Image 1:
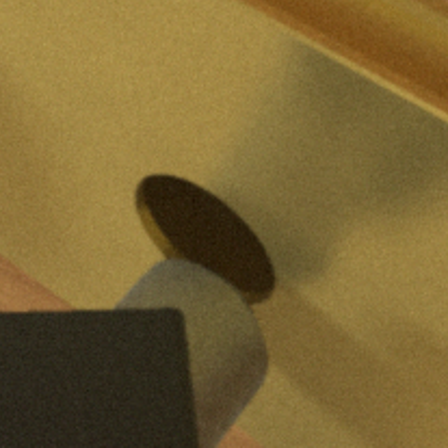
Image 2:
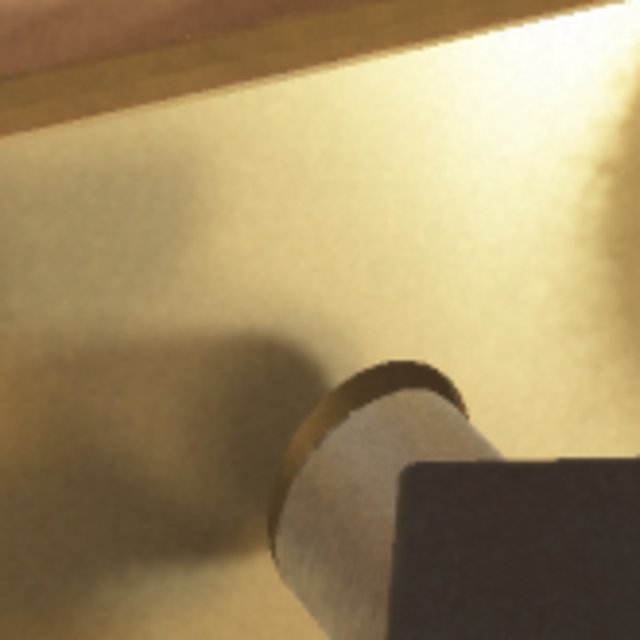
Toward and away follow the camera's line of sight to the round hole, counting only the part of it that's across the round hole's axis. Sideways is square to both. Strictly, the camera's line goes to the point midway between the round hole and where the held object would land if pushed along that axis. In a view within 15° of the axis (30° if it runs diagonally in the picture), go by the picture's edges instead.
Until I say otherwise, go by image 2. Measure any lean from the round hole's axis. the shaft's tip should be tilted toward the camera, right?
no

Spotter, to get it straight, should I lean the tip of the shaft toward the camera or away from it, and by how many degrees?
Away from the camera, 10°

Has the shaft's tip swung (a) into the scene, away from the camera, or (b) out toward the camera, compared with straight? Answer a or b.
b

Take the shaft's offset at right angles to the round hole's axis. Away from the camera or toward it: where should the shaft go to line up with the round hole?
Away from it

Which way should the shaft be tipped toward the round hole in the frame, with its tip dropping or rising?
dropping

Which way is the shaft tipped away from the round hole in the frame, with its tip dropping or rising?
rising
